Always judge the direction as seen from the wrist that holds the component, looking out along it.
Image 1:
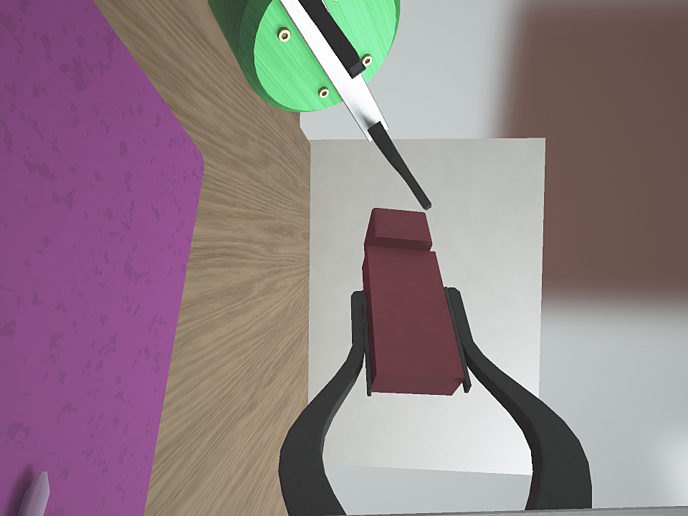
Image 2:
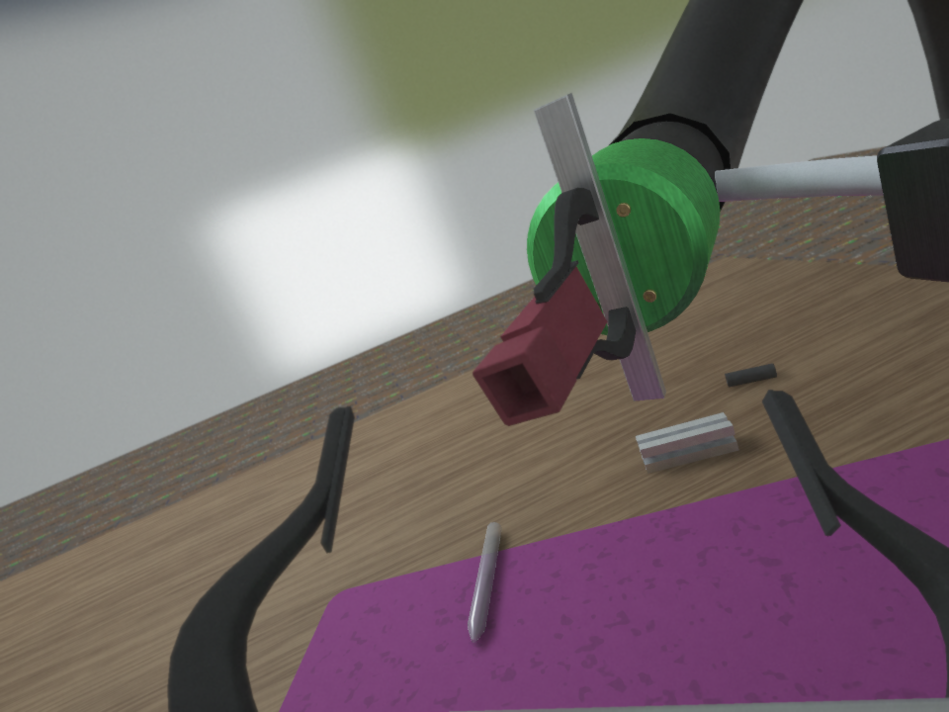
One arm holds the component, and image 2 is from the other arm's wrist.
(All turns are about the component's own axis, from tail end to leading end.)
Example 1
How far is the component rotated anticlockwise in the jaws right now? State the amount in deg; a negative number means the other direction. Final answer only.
-10
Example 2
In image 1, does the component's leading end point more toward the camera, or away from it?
Away
